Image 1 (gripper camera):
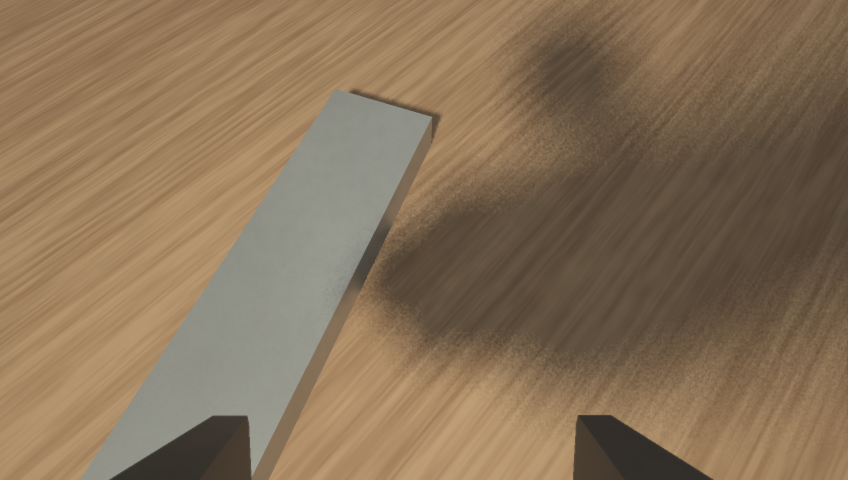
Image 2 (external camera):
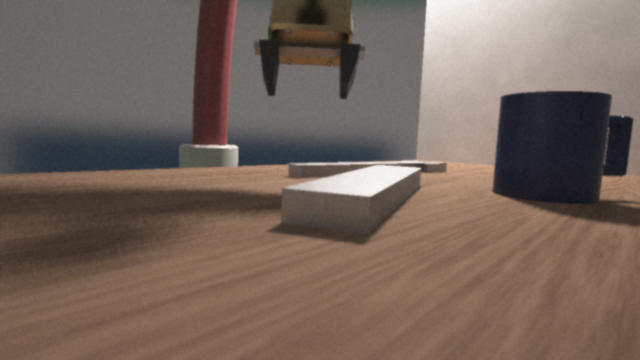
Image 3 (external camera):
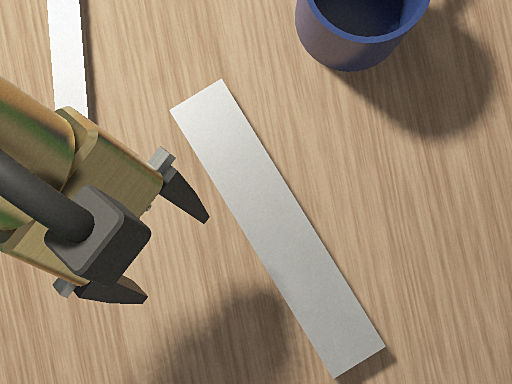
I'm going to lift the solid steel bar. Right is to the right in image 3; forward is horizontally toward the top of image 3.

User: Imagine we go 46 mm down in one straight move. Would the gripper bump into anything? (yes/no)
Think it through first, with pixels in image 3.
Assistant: Path of the gripper's tip: (168, 253) to (178, 248)
Height above the table: 74 mm to 27 mm
Nothing is in the way.
Answer: no
